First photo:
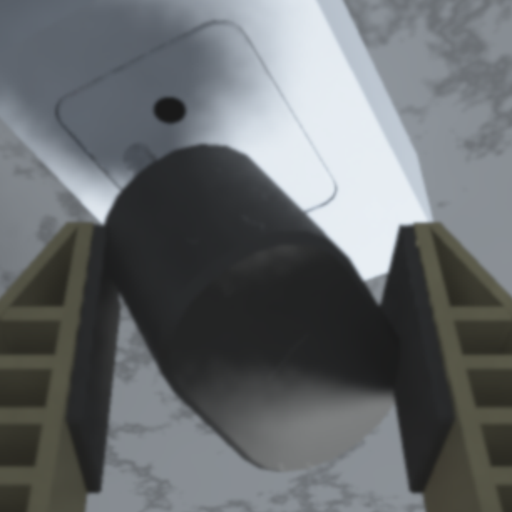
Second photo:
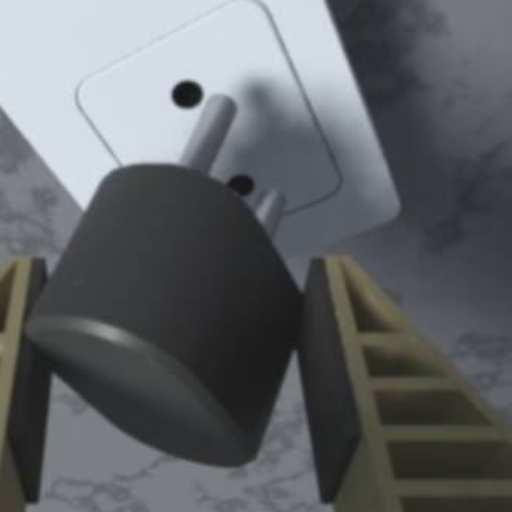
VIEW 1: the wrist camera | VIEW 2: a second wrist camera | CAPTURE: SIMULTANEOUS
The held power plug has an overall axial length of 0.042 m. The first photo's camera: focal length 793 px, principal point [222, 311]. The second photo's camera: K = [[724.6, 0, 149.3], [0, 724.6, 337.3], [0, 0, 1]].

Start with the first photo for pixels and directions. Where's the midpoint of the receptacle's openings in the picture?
[203, 155]
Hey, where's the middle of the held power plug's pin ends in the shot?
[172, 200]
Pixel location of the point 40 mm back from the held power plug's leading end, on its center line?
[288, 358]
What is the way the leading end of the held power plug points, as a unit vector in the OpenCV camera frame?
[-0.37, -0.55, 0.75]
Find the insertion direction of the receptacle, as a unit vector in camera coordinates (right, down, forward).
[-0.01, -0.78, 0.62]
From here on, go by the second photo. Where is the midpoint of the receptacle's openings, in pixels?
[215, 143]
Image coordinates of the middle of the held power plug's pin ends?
[250, 152]
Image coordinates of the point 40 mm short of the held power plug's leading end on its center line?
[148, 390]
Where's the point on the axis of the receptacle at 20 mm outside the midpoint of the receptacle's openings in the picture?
[222, 228]
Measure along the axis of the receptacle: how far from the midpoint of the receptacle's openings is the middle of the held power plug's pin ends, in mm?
6.7 mm
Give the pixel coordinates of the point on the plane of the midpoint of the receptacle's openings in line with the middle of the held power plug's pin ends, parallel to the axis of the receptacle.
[247, 126]
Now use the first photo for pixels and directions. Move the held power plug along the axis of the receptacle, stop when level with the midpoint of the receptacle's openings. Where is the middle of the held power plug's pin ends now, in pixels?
[173, 170]
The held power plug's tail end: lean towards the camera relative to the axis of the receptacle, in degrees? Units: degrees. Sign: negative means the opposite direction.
16.4
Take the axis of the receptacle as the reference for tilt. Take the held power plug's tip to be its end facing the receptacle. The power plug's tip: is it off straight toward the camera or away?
Away, by 16.4°.
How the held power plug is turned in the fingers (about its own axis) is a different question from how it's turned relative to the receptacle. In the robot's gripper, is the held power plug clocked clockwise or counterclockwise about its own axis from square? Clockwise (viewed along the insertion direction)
Counterclockwise
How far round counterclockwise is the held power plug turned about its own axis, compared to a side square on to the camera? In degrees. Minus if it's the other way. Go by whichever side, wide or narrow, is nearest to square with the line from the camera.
1.9
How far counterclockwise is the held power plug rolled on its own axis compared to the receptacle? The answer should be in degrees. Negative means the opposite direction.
-0.8
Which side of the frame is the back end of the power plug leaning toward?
Right
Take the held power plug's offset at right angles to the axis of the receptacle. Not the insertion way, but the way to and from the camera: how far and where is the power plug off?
3.3 mm too far from the camera
